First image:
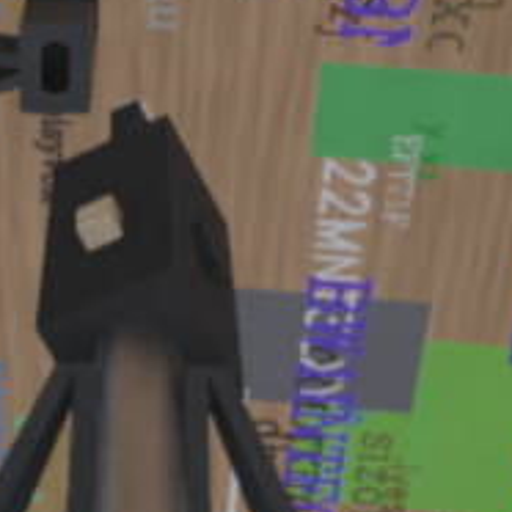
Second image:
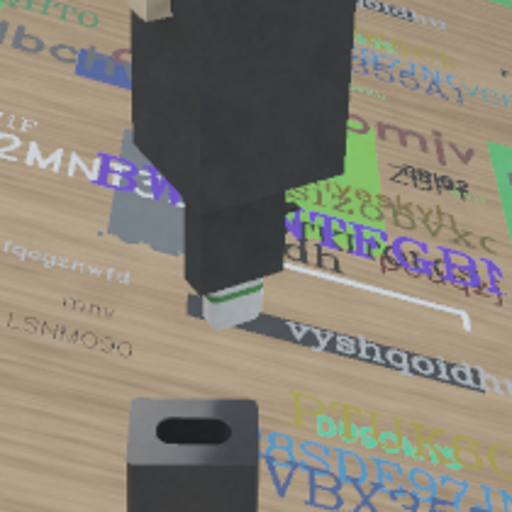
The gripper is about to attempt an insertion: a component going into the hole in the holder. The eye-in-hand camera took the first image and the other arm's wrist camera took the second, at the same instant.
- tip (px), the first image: x=141, y=116
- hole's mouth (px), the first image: x=55, y=68
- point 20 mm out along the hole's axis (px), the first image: x=41, y=158
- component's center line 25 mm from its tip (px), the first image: x=141, y=242
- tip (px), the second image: x=232, y=318
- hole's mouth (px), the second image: x=193, y=430
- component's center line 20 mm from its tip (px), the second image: x=237, y=123
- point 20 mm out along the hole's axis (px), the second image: x=196, y=235
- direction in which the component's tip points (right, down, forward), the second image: [-0.01, 0.88, 0.47]
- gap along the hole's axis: 4 mm
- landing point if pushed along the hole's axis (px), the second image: x=231, y=356
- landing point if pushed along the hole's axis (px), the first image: x=142, y=97
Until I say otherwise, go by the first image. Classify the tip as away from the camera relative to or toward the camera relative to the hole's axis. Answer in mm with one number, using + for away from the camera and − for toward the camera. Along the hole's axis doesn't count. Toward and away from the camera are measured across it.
3
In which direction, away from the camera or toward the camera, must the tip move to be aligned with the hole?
toward
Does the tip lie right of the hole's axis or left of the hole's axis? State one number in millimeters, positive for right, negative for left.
10
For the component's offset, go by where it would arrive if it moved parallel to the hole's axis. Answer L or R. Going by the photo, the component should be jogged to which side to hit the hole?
L
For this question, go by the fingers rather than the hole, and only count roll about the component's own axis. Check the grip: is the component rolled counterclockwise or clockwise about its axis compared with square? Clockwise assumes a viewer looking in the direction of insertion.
counterclockwise
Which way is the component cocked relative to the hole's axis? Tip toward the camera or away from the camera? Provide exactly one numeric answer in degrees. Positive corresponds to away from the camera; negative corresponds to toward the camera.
0.4
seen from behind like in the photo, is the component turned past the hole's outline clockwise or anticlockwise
anticlockwise
